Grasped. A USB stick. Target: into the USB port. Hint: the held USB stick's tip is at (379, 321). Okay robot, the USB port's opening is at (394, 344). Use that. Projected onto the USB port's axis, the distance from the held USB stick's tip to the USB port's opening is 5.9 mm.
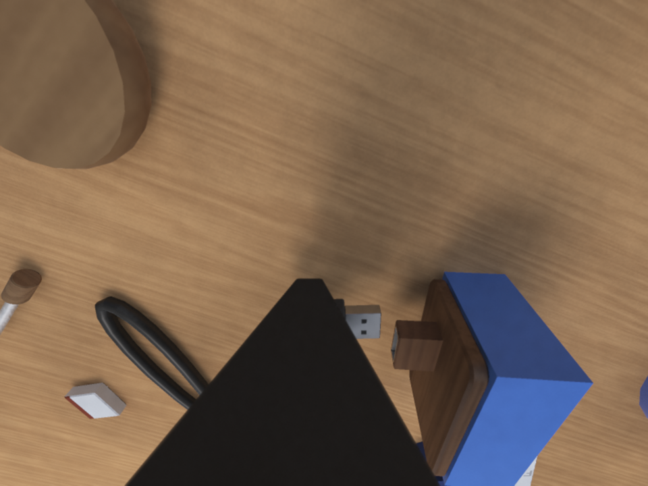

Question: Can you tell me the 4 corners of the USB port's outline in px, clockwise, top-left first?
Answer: (395, 326), (397, 337), (393, 361), (391, 350)
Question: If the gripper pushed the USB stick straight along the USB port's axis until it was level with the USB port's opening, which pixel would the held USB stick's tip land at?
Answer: (396, 322)
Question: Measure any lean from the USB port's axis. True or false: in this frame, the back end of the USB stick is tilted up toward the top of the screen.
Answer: False
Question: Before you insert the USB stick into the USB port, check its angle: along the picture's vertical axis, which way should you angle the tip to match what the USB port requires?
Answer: Down
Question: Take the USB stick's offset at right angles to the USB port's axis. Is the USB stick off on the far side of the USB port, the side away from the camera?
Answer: No
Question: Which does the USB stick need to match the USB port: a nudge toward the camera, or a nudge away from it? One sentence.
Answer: It needs a nudge away from the camera.
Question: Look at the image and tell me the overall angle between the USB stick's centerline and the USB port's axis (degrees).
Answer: 4°
